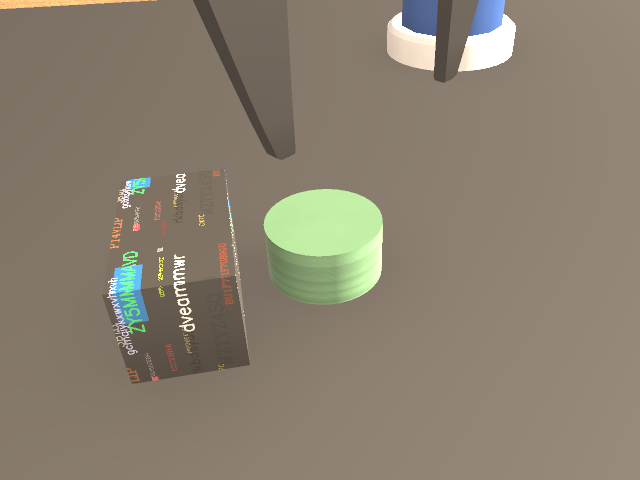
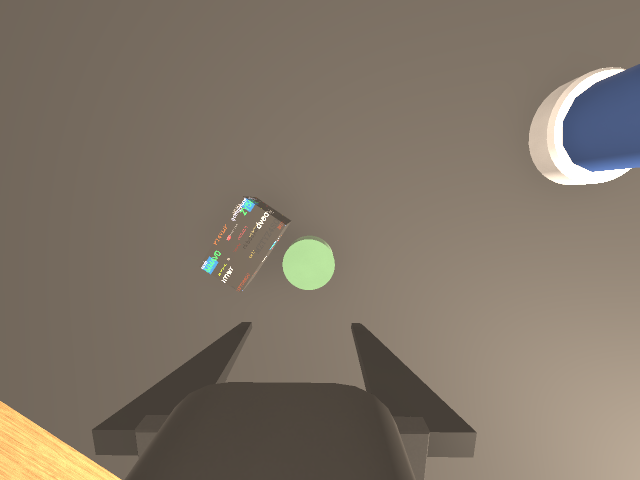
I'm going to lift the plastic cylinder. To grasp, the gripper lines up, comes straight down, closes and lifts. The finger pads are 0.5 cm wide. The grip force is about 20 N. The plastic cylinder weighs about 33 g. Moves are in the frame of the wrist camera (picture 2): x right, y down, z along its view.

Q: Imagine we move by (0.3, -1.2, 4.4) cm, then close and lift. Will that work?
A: No.

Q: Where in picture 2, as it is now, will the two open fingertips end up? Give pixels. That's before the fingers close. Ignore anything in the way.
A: (270, 291) and (347, 292)

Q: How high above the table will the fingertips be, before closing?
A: 3.0 cm
